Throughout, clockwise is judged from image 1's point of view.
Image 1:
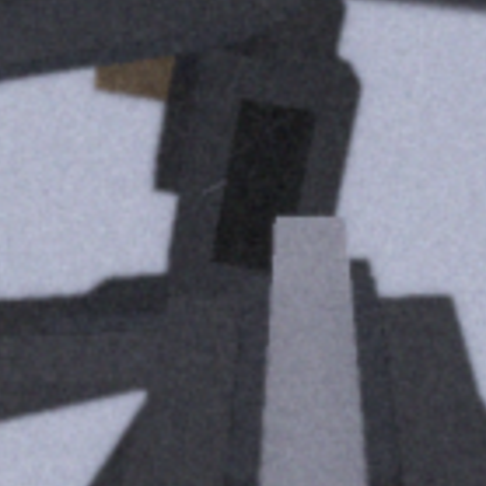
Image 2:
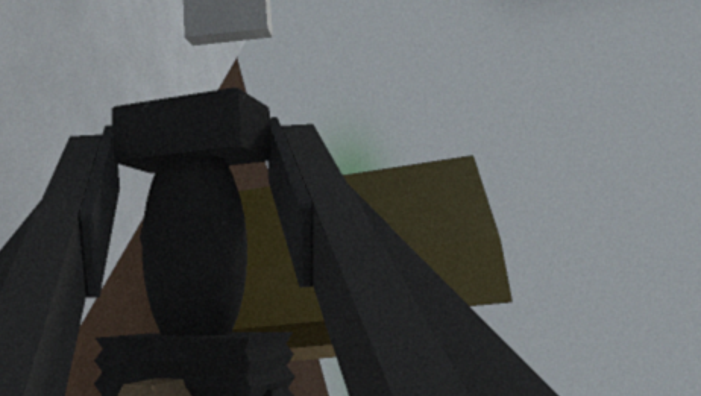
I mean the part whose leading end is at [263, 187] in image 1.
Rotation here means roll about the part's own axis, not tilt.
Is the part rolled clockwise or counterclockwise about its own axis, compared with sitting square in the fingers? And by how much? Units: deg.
26 degrees clockwise

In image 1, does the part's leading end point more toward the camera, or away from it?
Toward

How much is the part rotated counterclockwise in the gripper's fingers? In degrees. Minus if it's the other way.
-26
